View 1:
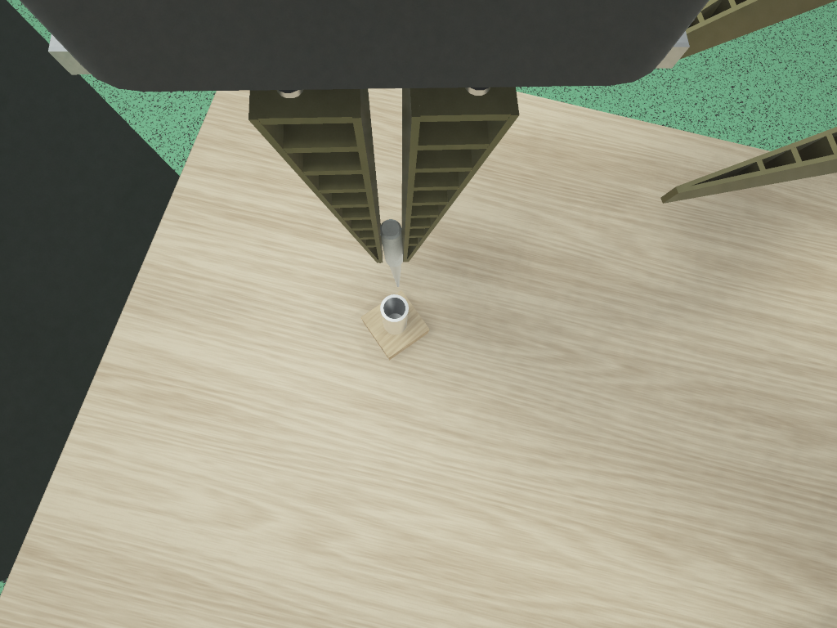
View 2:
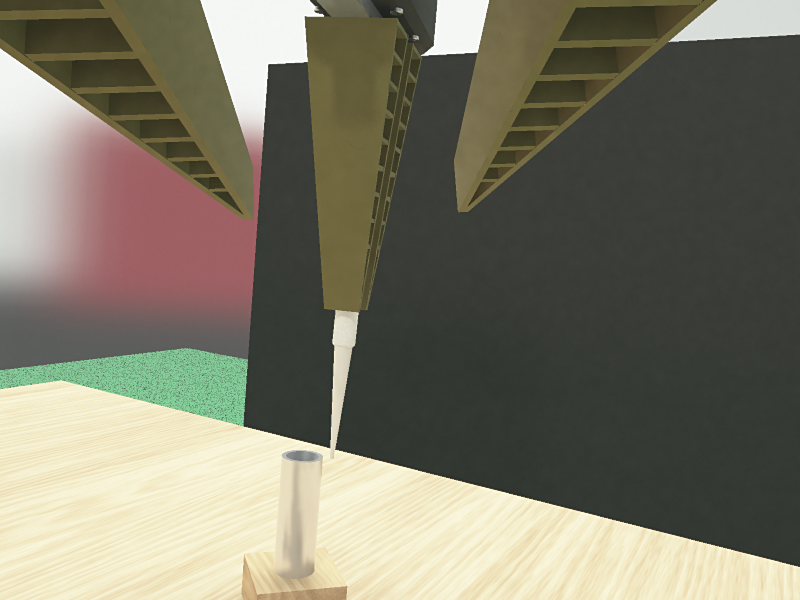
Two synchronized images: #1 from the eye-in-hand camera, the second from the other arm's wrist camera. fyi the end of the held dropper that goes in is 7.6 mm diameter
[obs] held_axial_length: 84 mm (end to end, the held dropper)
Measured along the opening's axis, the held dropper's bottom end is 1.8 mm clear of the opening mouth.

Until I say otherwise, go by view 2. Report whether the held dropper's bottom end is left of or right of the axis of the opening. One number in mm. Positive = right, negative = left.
13
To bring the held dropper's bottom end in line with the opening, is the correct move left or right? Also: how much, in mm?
13 mm left
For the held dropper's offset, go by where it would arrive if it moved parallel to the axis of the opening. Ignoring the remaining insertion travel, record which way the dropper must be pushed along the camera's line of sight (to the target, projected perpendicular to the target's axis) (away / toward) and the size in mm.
Away, 7 mm
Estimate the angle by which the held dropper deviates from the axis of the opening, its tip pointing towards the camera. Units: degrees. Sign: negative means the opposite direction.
2
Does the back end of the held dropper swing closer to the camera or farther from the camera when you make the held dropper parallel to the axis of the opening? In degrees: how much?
2° closer
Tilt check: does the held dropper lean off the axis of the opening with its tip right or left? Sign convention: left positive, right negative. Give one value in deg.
1
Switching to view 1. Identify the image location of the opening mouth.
(394, 308)
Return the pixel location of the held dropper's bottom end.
(398, 285)
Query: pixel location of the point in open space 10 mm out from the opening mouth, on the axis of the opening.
(394, 304)
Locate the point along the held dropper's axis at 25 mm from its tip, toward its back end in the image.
(396, 273)
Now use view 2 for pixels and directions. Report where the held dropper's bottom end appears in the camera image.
(331, 458)
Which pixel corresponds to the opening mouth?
(302, 455)
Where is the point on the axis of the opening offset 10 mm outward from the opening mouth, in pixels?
(304, 433)
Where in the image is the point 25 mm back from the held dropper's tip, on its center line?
(337, 400)
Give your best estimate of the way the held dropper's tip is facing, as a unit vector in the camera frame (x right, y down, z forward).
[-0.11, 0.99, 0.05]
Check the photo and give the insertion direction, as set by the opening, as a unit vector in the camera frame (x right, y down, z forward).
[-0.08, 0.99, 0.08]
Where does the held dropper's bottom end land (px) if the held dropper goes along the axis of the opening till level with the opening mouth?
(331, 462)
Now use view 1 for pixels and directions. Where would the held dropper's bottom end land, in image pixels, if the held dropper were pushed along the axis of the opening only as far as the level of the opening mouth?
(398, 286)
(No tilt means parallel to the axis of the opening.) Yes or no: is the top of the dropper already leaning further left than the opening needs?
yes
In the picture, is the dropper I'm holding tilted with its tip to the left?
No
